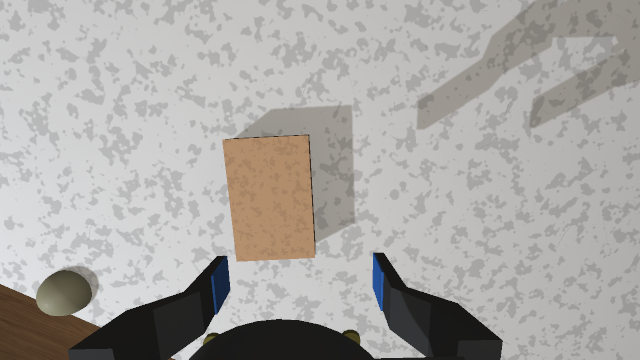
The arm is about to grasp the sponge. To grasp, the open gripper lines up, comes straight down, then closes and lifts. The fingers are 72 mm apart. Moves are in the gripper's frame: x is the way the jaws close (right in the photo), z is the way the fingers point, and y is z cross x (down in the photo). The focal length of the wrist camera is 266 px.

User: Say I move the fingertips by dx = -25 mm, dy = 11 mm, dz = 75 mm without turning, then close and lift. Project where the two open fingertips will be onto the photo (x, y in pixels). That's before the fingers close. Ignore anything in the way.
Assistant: [229, 235] and [321, 233]

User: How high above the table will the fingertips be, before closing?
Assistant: 19 mm

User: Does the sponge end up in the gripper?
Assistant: Yes

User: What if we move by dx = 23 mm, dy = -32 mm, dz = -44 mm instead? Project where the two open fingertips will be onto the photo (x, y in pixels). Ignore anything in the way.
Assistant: [247, 253] and [473, 248]

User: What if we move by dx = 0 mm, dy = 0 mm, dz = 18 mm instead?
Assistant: [239, 256] and [366, 253]

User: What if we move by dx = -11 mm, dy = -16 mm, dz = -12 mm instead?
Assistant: [192, 254] and [354, 251]
